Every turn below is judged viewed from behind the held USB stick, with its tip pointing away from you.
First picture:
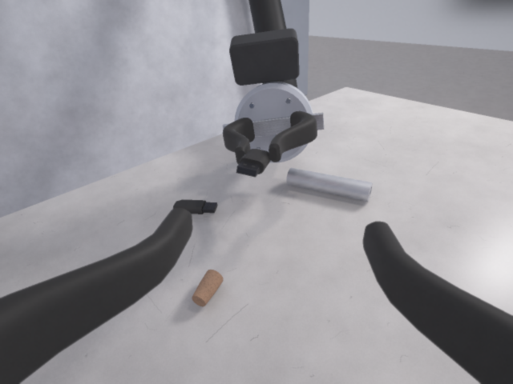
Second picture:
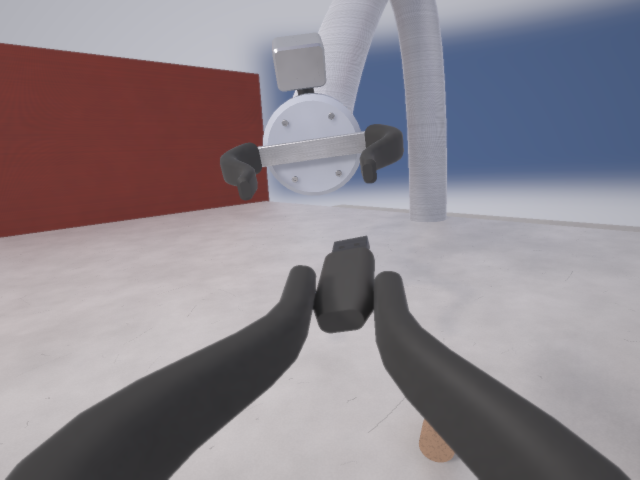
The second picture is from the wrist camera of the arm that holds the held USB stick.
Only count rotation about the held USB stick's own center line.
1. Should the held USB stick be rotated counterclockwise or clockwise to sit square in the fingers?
clockwise
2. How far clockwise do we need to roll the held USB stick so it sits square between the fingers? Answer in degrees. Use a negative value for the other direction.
17.3
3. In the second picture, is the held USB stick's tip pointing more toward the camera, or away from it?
away
